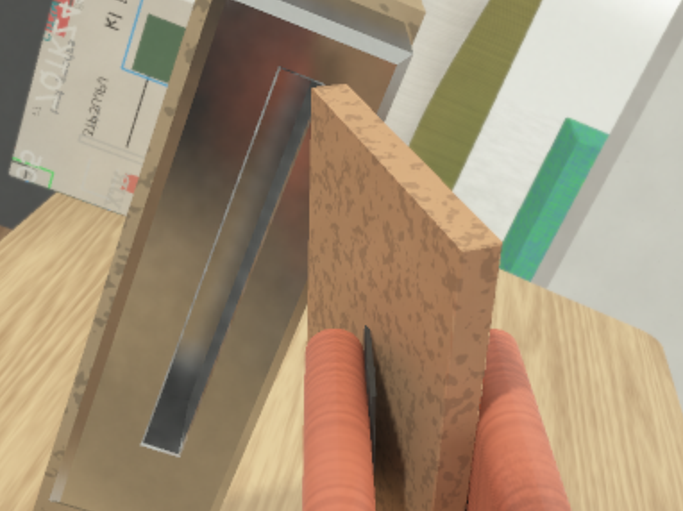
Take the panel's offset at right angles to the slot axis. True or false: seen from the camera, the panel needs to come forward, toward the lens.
False
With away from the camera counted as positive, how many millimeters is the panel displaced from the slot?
-1.7 mm
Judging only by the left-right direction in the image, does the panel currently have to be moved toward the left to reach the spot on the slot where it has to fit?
Yes
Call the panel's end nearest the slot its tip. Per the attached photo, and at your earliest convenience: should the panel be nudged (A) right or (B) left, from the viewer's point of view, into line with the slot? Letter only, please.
B
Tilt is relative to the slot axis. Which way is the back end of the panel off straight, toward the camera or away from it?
Away from the camera, by 5°.
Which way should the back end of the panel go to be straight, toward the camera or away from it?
Toward the camera, by 5°.
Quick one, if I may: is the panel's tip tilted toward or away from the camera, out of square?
Toward
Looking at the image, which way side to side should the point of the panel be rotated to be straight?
Right
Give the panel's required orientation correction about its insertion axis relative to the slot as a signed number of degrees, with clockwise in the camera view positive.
21°
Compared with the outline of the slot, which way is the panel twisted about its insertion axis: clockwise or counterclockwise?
It's twisted counterclockwise.
